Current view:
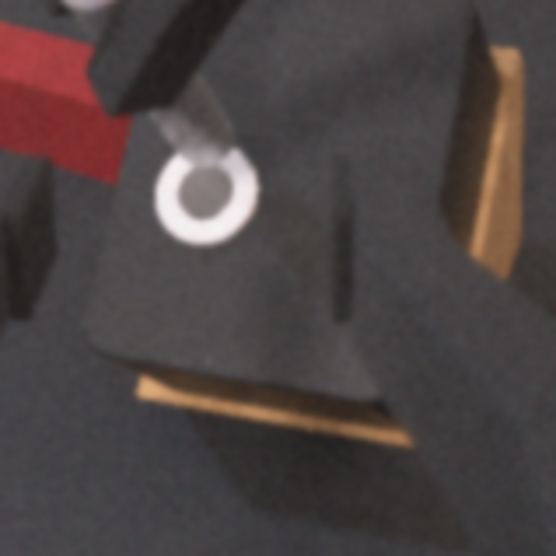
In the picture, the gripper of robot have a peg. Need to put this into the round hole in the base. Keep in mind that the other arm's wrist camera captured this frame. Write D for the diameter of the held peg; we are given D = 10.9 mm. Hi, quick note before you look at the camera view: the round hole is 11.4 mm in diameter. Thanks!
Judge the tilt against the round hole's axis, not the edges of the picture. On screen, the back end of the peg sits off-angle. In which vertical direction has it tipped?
Up
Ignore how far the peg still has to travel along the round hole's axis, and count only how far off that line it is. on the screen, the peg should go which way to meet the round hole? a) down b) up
a
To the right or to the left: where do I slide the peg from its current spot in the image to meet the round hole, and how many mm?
To the left, 3 mm
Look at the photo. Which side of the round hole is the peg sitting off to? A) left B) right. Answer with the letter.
B
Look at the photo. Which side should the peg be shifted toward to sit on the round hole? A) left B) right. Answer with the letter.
A
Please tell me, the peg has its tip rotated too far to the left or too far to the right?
Too far to the left.
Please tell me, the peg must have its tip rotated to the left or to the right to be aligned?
To the right.
